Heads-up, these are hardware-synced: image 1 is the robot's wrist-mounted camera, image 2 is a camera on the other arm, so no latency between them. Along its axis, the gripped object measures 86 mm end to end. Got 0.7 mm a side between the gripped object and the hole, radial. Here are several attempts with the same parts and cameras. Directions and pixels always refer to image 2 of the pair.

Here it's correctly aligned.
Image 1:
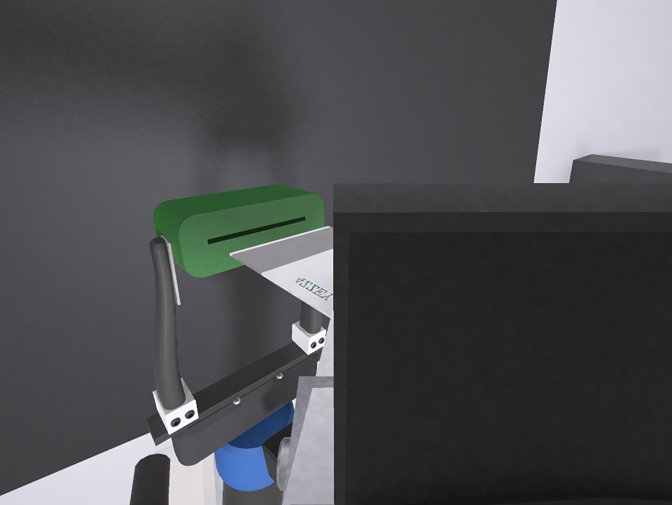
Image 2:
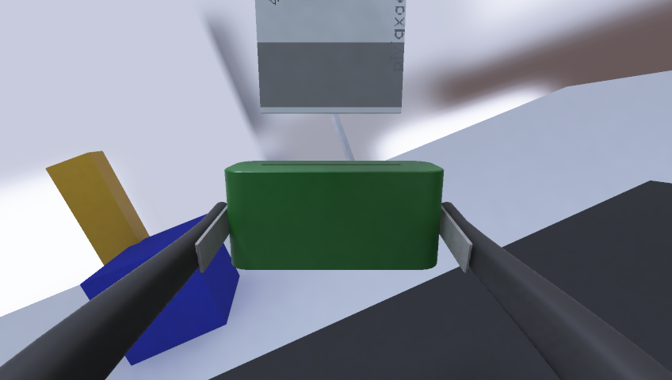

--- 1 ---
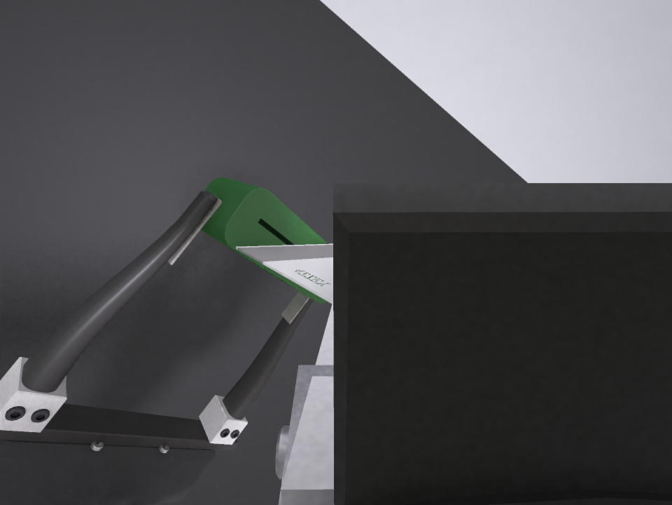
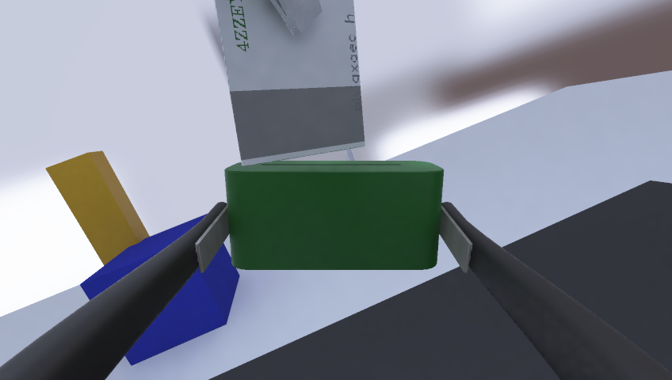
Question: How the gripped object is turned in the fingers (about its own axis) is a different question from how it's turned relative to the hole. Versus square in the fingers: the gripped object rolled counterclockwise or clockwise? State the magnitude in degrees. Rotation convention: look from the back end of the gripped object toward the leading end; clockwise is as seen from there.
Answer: clockwise, 12°
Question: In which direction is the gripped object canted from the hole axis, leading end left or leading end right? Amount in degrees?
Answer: right, 6°
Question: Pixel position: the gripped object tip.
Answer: (310, 155)
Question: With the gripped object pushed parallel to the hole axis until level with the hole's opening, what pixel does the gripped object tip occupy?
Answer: (310, 165)
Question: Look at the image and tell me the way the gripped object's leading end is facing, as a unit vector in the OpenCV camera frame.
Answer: [0.10, 0.97, 0.22]
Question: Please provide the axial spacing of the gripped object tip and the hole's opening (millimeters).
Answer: 3.8 mm

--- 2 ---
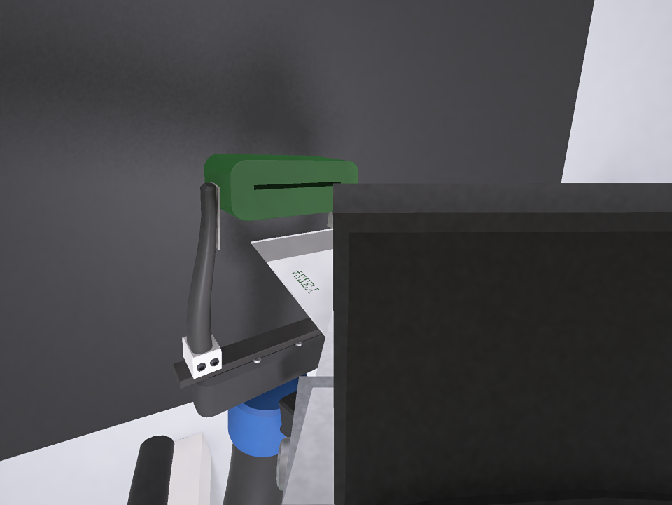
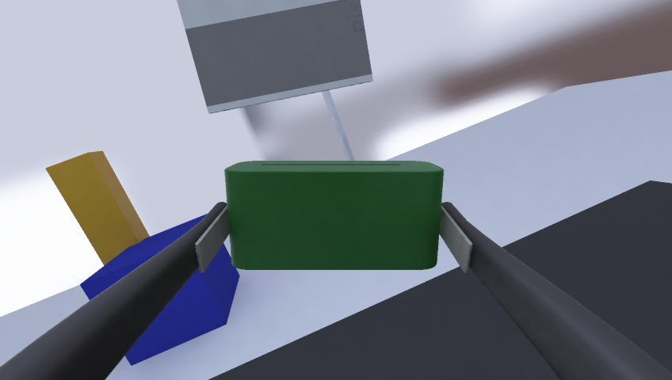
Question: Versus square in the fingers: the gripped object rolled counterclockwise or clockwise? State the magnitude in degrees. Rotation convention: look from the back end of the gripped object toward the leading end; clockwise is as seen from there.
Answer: 0°
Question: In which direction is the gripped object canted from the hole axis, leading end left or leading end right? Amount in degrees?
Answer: right, 11°
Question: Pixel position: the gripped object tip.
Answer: (291, 97)
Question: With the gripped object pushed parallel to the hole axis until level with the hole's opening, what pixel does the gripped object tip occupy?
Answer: (293, 172)
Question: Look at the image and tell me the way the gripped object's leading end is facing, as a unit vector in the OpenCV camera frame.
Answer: [0.19, 0.95, 0.23]
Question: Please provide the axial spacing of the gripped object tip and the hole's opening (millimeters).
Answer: 24.6 mm
